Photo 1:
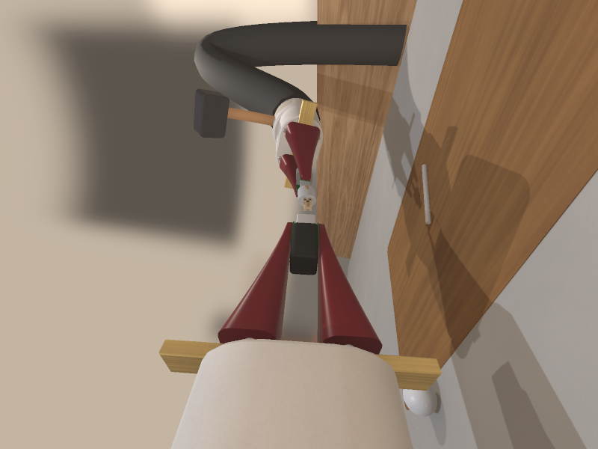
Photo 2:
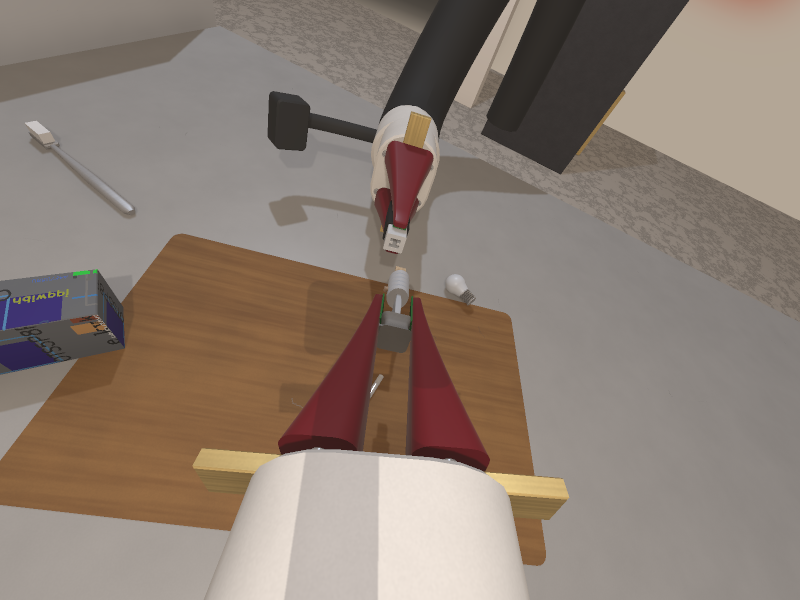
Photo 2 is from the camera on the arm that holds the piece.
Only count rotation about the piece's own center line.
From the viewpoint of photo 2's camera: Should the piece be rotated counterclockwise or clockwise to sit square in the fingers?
Counterclockwise
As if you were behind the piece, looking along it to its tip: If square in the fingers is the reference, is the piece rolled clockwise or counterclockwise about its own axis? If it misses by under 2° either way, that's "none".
Clockwise
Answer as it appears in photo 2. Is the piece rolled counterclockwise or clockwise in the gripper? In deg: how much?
11° clockwise
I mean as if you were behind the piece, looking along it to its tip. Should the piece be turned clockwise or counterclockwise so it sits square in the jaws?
Counterclockwise
